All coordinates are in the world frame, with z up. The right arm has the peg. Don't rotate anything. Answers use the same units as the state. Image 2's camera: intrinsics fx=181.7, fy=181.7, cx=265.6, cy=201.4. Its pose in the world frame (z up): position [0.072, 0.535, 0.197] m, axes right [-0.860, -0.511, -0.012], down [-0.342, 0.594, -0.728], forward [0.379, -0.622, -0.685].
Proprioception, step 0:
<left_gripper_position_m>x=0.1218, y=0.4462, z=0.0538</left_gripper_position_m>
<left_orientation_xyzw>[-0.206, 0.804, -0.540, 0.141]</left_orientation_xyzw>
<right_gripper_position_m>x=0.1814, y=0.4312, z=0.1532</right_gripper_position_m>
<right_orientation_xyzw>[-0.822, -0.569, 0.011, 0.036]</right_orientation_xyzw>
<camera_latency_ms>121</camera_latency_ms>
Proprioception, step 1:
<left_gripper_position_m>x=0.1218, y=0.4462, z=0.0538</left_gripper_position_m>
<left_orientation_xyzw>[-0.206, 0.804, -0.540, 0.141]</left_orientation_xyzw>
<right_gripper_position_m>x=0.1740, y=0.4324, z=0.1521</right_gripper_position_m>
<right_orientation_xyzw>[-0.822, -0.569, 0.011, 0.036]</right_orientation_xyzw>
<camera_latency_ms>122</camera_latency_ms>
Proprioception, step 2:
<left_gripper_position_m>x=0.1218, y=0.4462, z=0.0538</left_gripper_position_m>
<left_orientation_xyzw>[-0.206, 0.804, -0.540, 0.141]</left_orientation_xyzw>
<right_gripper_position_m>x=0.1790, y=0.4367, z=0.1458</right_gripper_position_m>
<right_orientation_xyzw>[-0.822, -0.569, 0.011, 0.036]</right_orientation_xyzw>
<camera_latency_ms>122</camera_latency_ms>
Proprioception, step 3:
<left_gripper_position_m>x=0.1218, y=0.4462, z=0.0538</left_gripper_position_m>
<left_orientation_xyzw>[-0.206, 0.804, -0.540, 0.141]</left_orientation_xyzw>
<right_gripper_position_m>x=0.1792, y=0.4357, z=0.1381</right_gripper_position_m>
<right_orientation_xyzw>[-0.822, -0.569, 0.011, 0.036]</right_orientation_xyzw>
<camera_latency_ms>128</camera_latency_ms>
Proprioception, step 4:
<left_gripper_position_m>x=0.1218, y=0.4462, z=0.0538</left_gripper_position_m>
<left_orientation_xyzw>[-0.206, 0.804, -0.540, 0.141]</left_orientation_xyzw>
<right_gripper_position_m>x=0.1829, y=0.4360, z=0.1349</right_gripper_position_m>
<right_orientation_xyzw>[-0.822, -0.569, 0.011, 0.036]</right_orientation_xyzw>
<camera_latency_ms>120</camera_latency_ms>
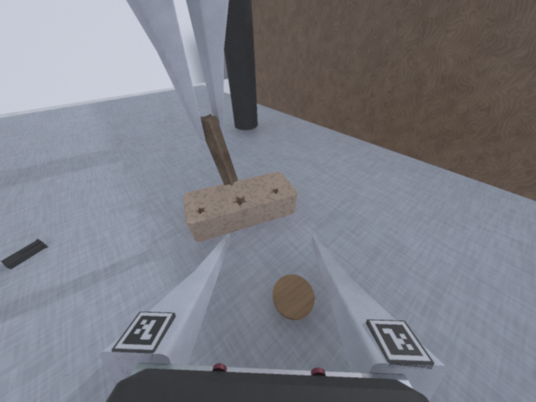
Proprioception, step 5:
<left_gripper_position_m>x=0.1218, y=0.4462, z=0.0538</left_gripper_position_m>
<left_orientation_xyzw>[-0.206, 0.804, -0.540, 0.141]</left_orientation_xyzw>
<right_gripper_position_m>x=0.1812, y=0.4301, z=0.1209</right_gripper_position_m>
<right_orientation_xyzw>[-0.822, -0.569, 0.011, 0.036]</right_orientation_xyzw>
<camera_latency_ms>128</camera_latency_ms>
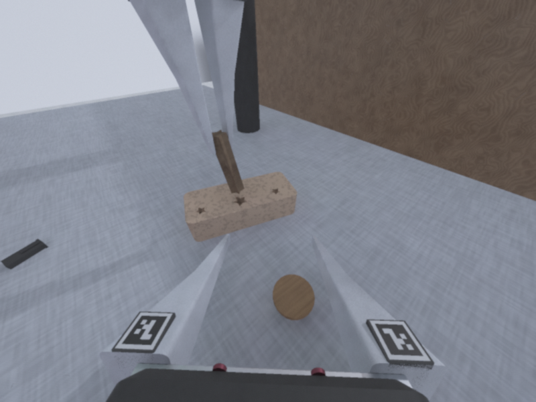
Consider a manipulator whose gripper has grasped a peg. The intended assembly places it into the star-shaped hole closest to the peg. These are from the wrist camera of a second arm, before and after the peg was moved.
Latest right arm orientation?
[-0.822, -0.569, 0.011, 0.036]
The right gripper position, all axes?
x=0.1812, y=0.4301, z=0.1209
